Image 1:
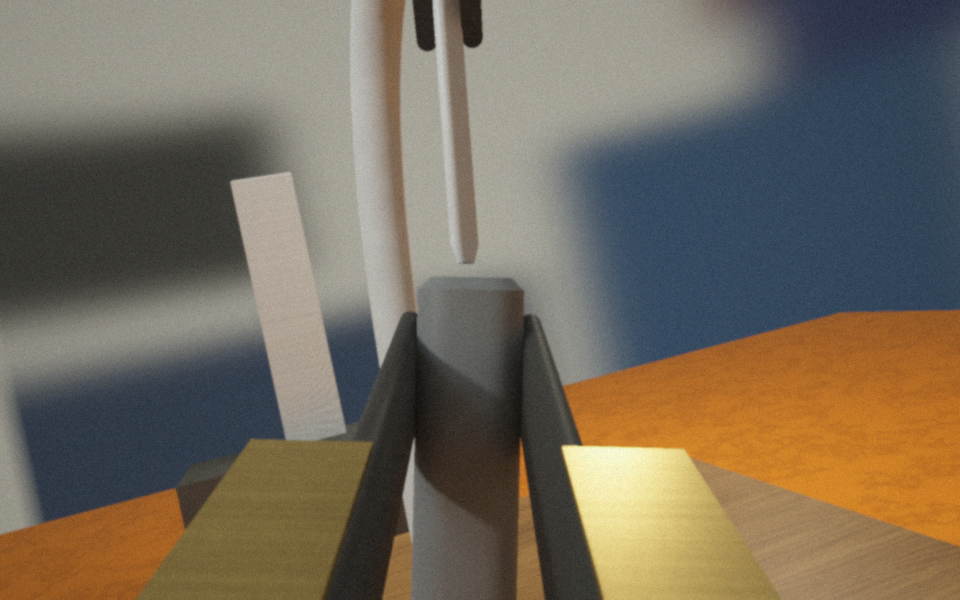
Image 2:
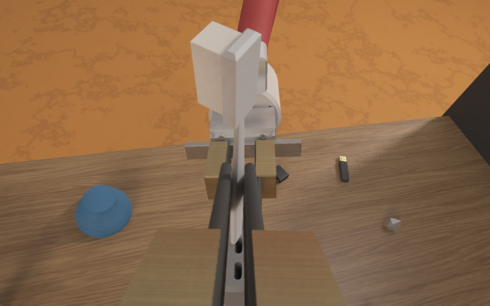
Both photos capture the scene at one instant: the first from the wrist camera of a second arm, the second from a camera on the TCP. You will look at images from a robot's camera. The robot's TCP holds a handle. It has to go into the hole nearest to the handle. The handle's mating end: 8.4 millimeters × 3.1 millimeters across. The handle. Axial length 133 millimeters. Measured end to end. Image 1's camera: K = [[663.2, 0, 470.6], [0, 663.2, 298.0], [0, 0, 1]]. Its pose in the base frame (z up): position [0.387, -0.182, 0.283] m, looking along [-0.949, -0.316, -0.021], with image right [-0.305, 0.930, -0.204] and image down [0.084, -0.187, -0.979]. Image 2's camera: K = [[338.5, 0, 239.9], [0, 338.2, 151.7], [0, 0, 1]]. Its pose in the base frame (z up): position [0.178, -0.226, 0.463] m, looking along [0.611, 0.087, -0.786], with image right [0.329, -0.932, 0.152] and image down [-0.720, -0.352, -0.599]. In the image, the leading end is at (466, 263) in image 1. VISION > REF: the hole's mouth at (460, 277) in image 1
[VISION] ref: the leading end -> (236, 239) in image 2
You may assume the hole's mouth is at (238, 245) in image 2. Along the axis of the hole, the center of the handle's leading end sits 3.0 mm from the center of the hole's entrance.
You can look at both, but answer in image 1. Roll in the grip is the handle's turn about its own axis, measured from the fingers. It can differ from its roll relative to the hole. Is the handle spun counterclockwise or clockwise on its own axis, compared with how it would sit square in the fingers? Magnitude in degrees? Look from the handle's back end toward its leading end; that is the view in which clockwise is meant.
clockwise, 30°
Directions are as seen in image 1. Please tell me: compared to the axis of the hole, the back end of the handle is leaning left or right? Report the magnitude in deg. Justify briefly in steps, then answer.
Leading end at (466, 263)
50 mm back along its center line: (448, 27)
If it were straight, that would be at (471, 19)
The difference has a component of 23.3 px left
At about 4.82 px/mm, that's 23.3 / 4.82 = 4.8 mm
Its back end leans asin(4.8 / 50) = 6° that way, so its leading end points right
Answer: left, 6°
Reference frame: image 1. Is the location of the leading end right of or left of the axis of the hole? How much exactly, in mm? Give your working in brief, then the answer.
Leading end at (466, 263), hole at (460, 277)
Gap along the axis ≈ 3.0 mm
Pushed straight in, it lands at (465, 277)
Its miss has a component of 5.8 px right
Scale that way ≈ 4.81 px/mm
Offset = 5.8 / 4.81 = 1.2 mm
Answer: right, 1.2 mm
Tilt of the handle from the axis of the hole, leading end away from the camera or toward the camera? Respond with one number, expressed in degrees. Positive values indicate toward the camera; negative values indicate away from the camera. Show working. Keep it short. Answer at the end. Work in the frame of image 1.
Leading end at (466, 263)
50 mm back along its center line: (448, 27)
If it were straight, that would be at (471, 19)
The difference has a component of 6.8 px away from the camera
At about 1.92 px/mm, that's 6.8 / 1.92 = 3.5 mm
Its back end leans asin(3.5 / 50) = 4° that way, so its leading end points toward the camera
Answer: +4
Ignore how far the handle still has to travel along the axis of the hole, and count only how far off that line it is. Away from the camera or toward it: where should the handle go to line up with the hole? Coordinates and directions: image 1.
Away from it
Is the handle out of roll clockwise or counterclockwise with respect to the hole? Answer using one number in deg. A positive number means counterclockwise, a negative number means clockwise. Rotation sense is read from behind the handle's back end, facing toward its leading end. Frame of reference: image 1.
-30
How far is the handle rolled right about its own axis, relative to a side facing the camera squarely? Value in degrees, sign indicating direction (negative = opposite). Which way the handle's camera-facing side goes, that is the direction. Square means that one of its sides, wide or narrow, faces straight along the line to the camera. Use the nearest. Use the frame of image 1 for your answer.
-31
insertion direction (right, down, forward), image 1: [-0.02, 1.00, 0.02]
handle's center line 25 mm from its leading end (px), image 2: (236, 222)
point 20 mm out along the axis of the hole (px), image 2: (235, 230)
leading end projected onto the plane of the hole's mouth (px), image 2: (236, 241)
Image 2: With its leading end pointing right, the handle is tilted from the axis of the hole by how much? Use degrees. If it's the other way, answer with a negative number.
-5
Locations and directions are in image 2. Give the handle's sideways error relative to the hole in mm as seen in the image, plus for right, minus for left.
-0.7 mm
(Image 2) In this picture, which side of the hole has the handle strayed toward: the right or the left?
It has strayed toward the left.
